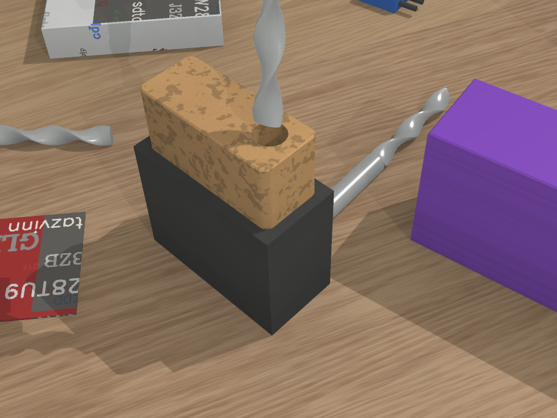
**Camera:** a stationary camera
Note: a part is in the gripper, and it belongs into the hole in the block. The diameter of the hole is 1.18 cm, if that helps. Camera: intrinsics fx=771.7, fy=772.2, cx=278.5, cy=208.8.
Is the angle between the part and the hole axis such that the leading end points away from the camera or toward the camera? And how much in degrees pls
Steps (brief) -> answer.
If it were straight, the part would be seen about 48° from end-on
It's seen about 63° from end-on
Its rear end leans 63 - 48 = 15° away from the camera, so its leading end points toward the camera
Answer: toward, 15°

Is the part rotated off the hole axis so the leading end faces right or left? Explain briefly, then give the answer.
Leading end at (267, 122)
30 mm back along its center line: (269, 31)
If it were straight, that would be at (263, 44)
The difference has a component of 6.5 px right
At about 3.43 px/mm, that's 6.5 / 3.43 = 1.9 mm
Its rear end leans asin(1.9 / 30) = 4° that way, so its leading end points left
Answer: left

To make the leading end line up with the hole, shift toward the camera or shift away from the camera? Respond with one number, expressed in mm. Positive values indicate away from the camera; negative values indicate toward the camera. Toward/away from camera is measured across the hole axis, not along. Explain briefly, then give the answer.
Leading end at (267, 122), hole at (270, 133)
Gap along the axis ≈ 5.9 mm
Pushed straight in, it lands at (267, 136)
Its miss has a component of 2.6 px toward the camera
Scale that way ≈ 2.11 px/mm
Offset = 2.6 / 2.11 = 1.2 mm
Answer: 1.2

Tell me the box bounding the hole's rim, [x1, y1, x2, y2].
[251, 121, 288, 146]

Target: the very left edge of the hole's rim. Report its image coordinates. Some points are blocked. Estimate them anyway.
(251, 134)

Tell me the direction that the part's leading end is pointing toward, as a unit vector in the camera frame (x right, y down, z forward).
[-0.03, 0.84, 0.55]

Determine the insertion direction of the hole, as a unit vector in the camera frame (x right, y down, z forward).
[0.02, 0.67, 0.75]

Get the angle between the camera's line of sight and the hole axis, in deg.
47°

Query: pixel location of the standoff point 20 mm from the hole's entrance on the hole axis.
(267, 85)
